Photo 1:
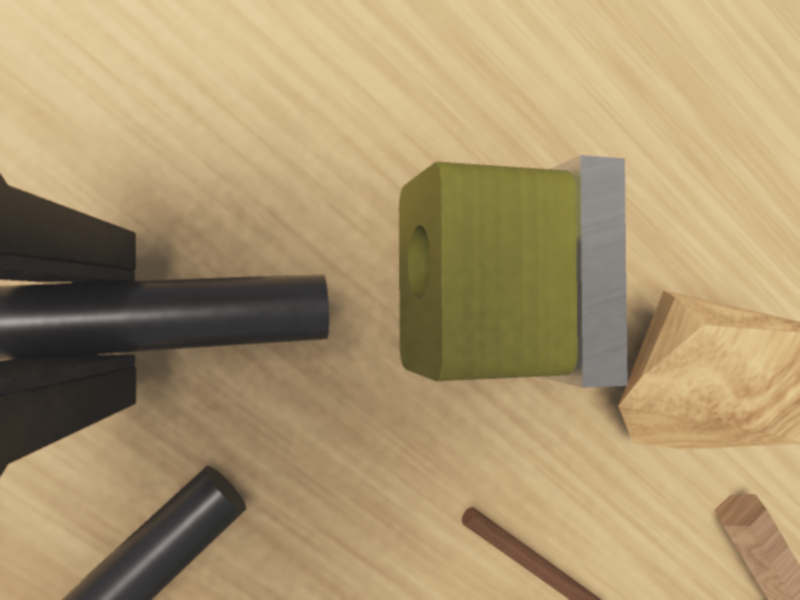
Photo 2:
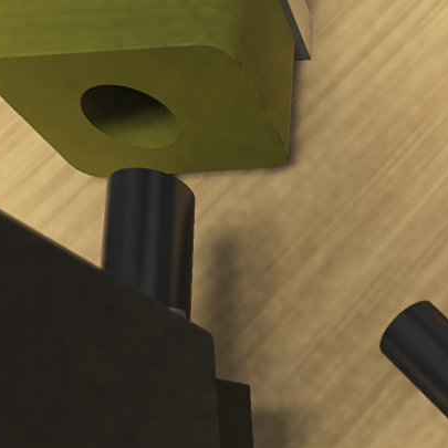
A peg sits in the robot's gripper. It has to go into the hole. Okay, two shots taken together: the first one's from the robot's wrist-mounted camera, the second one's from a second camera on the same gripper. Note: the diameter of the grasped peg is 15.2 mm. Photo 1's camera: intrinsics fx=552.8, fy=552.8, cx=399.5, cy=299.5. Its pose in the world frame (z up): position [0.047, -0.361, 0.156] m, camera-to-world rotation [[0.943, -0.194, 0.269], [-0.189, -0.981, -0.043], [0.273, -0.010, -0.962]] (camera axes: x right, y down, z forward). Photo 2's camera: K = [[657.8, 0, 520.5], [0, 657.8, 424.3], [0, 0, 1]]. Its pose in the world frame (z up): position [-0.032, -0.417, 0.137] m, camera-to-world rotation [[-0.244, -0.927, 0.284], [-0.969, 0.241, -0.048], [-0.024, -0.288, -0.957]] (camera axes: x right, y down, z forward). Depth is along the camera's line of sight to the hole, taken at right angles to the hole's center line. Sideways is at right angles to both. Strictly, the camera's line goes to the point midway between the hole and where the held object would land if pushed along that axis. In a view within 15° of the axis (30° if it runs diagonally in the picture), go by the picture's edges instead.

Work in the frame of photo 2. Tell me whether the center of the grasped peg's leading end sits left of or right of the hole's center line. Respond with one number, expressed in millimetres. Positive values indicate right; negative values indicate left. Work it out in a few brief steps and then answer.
Tip at (152, 192), hole at (131, 118)
Gap along the axis ≈ 25.1 mm
Pushed straight in, it lands at (164, 88)
Its miss has a component of 29.7 px right
Scale that way ≈ 5.65 px/mm
Offset = 29.7 / 5.65 = 5.3 mm
Answer: +5.3
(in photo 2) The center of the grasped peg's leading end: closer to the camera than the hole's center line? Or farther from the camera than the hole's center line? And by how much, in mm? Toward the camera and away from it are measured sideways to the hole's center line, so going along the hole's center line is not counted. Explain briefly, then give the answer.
Photo 2: tip at (152, 192), hole at (131, 118)
Photo 1: tip at (324, 306), hole at (418, 261)
Let g be the gap along the axis, d the offset away from photo 2's camera, and s the offset to the right in photo 2
s ≈ 5.3 mm
In photo 2 it looks 12.2 mm out along the axis: 0.79 g + 0.61 d - 0.01 s = 12.2
In photo 1 it looks 10.7 mm across the axis (down is positive): -0.49 d + 0.87 s = 10.7
Solving: g = 25.1 mm, d = -12.4 mm
Answer: Closer, 12.4 mm
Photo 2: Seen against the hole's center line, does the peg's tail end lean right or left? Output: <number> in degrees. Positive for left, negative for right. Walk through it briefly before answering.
Tip at (152, 192)
20 mm back along its center line: (146, 284)
If it were straight, that would be at (140, 283)
The difference has a component of 6.2 px right
At about 6.22 px/mm, that's 6.2 / 6.22 = 1.0 mm
Its tail end leans asin(1.0 / 20) = 3° that way, so its tip points left
Answer: -3
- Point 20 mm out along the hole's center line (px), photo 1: (341, 260)
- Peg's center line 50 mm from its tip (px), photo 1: (85, 318)
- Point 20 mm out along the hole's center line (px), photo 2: (120, 196)
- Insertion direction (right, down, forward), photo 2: [-0.06, -0.96, 0.29]
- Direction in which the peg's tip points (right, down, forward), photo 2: [-0.10, -0.96, 0.26]
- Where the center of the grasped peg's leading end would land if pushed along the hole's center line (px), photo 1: (427, 305)
